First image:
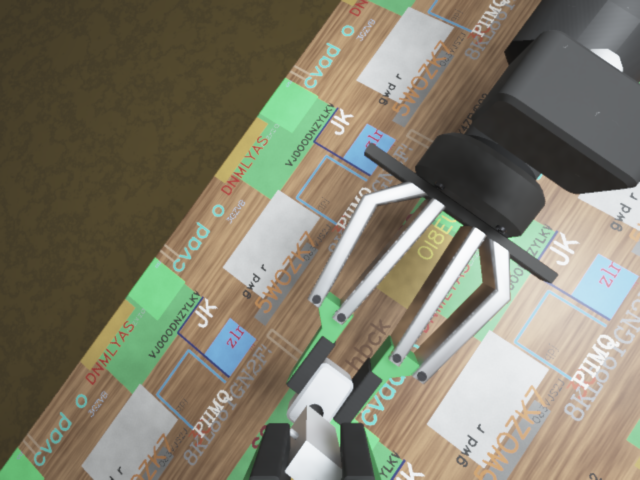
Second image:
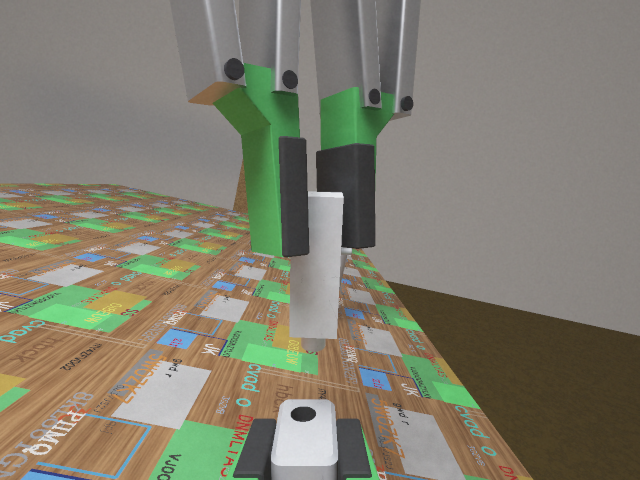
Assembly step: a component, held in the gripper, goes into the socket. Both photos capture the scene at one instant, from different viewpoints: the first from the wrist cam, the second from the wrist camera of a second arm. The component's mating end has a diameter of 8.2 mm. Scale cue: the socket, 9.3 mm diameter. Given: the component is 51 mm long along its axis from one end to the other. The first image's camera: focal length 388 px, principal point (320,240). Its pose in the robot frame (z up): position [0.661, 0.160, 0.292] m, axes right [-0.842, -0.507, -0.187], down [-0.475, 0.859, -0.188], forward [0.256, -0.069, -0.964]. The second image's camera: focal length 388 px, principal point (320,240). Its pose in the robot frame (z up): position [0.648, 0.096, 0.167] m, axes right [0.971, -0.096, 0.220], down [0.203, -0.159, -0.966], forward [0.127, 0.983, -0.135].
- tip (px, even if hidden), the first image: (313,422)
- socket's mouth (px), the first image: (314,413)
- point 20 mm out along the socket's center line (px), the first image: (314,429)
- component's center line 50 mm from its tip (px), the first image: (315,470)
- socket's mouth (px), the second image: (303,413)
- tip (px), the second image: (313,345)
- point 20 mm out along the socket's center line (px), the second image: (302,361)
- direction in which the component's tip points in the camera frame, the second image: [-0.03, 0.97, 0.25]
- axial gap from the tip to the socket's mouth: 28 mm
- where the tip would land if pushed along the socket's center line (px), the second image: (313,421)
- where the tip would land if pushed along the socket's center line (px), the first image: (313,401)
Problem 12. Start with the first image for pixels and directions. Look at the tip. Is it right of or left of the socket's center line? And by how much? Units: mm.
left, 1 mm
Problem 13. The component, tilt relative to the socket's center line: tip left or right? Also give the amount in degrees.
left, 1°
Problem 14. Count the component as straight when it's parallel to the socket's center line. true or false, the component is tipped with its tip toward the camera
false
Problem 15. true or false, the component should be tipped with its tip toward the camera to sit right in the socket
true
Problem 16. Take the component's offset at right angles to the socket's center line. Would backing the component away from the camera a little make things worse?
No
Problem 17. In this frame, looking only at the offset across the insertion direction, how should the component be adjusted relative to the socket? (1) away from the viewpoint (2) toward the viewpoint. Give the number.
1
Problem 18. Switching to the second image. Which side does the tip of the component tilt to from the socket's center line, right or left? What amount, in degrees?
left, 2°
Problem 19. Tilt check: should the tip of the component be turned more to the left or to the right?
right
